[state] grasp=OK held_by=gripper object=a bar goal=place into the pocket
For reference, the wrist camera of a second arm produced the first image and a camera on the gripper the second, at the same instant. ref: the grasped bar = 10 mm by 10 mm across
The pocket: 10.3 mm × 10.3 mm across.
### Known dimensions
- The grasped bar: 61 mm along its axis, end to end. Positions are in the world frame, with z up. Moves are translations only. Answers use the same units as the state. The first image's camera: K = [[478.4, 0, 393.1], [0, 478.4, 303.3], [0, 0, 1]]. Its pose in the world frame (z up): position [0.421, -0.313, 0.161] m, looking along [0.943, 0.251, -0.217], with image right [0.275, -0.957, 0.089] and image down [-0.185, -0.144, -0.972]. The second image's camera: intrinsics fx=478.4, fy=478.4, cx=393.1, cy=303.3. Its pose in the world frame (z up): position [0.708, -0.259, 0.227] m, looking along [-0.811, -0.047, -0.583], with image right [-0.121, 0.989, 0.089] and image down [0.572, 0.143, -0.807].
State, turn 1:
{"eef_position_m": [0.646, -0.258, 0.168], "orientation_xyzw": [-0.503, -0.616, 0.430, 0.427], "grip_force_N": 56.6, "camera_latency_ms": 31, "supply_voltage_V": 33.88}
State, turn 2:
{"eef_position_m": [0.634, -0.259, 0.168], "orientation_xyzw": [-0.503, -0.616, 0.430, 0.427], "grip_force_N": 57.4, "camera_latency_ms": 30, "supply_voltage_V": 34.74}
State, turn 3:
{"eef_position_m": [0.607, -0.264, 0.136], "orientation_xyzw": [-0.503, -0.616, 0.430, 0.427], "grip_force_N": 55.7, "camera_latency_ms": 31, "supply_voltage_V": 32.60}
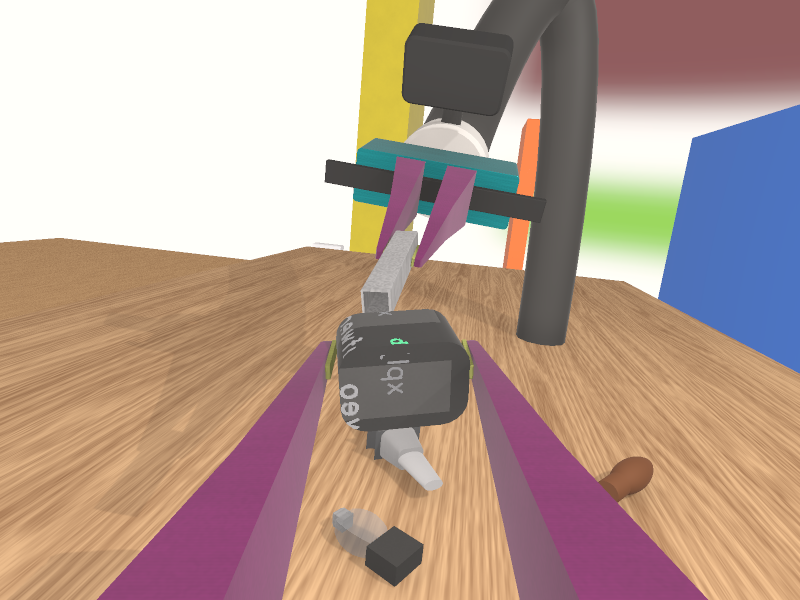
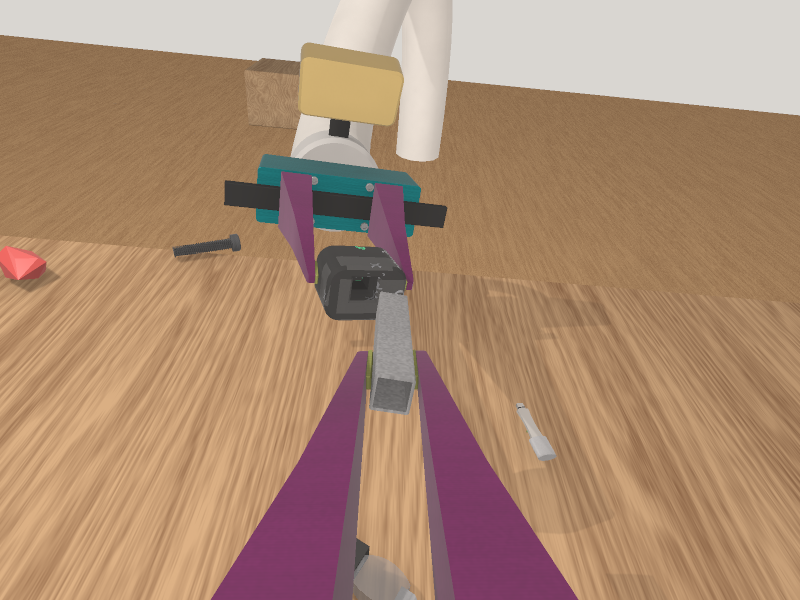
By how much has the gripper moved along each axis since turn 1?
[-0.039, -0.006, -0.032]
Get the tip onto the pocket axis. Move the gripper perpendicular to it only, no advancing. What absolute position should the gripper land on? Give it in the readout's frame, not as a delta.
[0.609, -0.268, 0.133]
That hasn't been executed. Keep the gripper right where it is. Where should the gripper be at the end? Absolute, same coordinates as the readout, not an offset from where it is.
[0.607, -0.264, 0.136]
